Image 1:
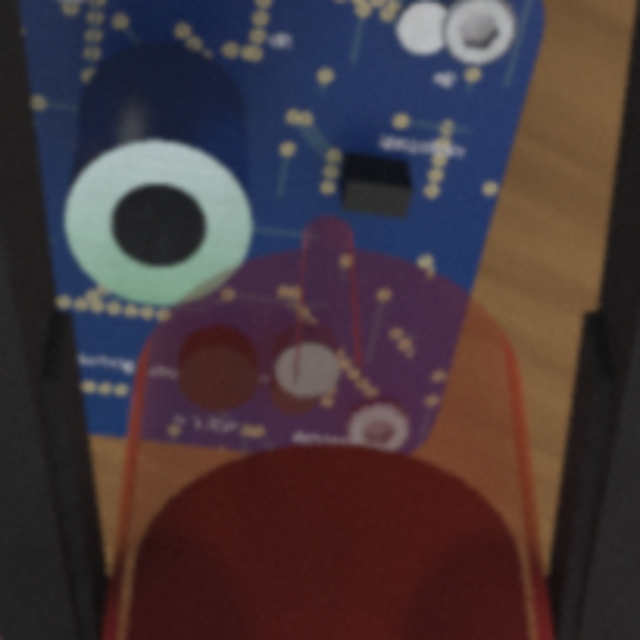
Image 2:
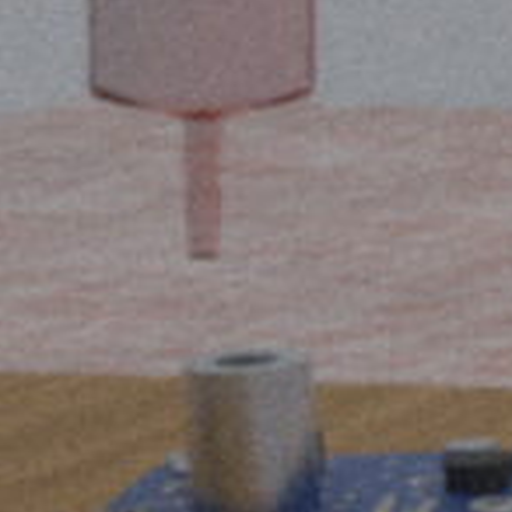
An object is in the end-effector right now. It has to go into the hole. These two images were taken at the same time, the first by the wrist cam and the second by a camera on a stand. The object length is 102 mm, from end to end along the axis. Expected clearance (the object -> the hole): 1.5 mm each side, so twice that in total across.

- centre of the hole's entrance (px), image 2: (246, 360)
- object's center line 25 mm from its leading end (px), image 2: (202, 25)
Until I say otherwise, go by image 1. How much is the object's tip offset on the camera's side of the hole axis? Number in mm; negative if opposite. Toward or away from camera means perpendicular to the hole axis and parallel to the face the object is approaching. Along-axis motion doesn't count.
4.5
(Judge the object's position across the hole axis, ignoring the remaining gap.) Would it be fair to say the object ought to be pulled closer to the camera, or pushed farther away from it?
pushed
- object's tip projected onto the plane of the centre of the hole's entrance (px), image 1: (321, 168)
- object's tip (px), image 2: (203, 256)
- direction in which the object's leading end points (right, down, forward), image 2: [-0.01, 0.99, 0.14]
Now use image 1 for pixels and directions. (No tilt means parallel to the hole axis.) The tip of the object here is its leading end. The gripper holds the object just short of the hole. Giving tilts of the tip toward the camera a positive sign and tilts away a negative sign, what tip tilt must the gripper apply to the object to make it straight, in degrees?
-3.9°
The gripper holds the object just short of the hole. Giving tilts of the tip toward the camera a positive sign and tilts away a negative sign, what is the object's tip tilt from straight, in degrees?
+3.9°
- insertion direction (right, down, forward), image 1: [-0.05, -0.69, 0.72]
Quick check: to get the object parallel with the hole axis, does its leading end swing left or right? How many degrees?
left, 2.8 degrees
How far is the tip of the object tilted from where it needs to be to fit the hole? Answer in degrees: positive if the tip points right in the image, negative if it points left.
+2.8°
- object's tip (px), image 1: (327, 236)
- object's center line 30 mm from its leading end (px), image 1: (327, 546)
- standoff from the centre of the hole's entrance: 9.3 mm
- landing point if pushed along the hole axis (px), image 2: (209, 342)
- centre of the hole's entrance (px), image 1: (158, 226)
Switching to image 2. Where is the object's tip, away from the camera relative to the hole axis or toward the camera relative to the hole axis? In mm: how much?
away, 12.2 mm
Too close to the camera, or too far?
Too far.
